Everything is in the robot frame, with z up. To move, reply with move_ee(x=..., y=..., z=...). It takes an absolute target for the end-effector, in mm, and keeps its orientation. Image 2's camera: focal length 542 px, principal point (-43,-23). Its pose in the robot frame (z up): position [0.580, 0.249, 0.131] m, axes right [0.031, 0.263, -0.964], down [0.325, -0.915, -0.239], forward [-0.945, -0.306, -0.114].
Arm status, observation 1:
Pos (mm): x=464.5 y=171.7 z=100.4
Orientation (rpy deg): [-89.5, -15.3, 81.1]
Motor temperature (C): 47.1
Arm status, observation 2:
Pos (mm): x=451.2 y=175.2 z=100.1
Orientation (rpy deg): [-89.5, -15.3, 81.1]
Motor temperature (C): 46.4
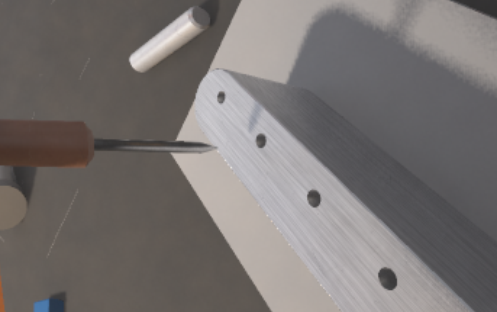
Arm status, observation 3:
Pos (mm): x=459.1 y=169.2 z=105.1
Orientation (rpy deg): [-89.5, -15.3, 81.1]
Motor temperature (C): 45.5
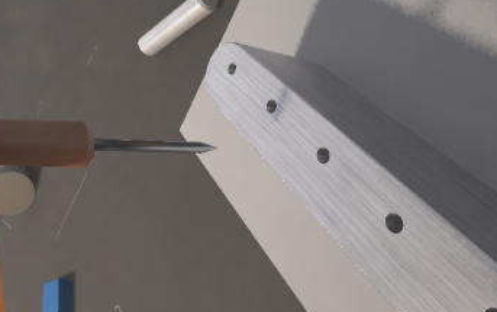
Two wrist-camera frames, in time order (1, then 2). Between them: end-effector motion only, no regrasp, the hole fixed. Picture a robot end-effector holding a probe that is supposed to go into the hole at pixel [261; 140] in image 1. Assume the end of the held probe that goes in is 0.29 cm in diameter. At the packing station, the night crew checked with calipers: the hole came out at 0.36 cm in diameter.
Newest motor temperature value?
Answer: 45.5 C
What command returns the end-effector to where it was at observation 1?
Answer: move_ee(x=464.5, y=171.7, z=100.4)
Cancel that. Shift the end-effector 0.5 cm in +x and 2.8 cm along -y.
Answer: move_ee(x=464.1, y=141.2, z=105.1)
